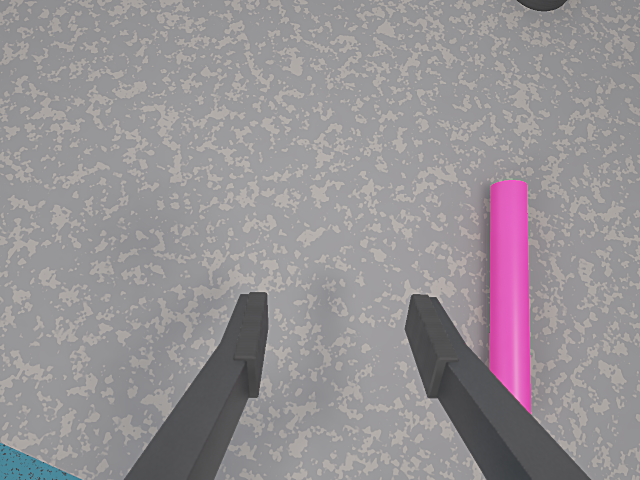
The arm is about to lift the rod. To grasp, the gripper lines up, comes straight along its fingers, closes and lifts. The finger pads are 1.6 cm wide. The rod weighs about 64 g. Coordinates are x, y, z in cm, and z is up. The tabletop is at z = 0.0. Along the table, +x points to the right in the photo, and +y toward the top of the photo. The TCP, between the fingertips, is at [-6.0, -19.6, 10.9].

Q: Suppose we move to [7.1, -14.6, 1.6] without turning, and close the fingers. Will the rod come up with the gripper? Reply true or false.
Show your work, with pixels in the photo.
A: Open fingertips: [473, 238] and [551, 239]
Their height above the table: 1.6 cm
Way in: clear.
The fingers overlap it by 1.7 cm from their tips.
Width at the pads: 2.3 cm
Once gripped, the pads press on it about 10° from head-on.
Weight: about 64 g
Center of mass: [509, 300]
The pads can hold that.
Answer: true

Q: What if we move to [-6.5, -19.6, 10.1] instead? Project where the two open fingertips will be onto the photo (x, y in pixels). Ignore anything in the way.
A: [257, 310] and [389, 312]

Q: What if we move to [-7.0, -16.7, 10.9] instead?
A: [244, 236] and [378, 239]

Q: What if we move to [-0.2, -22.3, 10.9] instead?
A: [417, 381] and [557, 382]

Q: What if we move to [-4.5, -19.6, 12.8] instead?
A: [305, 310] and [464, 312]
